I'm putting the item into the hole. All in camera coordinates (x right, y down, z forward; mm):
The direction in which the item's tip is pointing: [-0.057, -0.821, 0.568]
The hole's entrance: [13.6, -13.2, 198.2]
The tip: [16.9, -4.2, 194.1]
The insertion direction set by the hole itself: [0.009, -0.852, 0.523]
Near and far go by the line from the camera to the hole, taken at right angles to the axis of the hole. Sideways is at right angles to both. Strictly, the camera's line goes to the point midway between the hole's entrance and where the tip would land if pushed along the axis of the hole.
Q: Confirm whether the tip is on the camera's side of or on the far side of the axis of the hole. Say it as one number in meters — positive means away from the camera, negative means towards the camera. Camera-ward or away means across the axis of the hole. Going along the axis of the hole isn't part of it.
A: 0.002
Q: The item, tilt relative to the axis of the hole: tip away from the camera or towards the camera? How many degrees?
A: Away, 3 degrees
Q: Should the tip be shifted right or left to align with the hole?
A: Left
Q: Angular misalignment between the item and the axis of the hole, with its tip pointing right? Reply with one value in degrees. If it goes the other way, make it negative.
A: -4
